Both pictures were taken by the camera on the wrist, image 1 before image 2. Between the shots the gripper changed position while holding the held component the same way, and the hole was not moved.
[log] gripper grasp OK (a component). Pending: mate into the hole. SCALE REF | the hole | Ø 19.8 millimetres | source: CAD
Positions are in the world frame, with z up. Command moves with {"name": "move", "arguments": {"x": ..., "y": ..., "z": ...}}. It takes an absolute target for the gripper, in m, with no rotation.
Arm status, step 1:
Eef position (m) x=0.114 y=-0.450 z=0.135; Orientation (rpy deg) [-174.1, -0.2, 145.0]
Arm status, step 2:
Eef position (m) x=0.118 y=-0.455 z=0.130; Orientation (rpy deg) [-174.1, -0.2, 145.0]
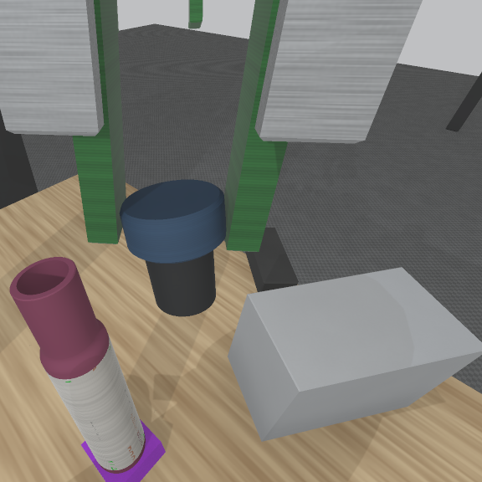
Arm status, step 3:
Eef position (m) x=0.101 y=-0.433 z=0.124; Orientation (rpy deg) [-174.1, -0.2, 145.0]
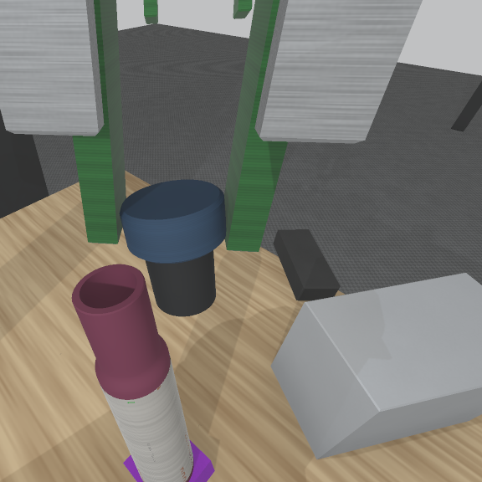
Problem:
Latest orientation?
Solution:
[-174.1, -0.2, 145.0]

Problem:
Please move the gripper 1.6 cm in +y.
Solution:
{"name": "move", "arguments": {"x": 0.101, "y": -0.417, "z": 0.124}}

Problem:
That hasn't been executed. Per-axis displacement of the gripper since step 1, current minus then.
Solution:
x=-0.013 y=0.017 z=-0.011

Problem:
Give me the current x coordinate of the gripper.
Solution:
0.101 m
